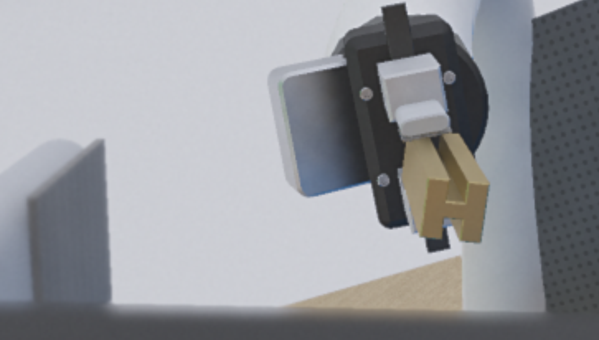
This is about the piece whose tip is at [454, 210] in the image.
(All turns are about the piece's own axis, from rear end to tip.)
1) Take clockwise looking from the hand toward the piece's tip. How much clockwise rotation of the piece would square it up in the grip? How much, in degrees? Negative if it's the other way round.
18
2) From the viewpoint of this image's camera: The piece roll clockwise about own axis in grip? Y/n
Yes
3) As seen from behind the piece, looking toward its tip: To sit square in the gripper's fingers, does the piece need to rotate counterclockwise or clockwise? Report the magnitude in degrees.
18° clockwise
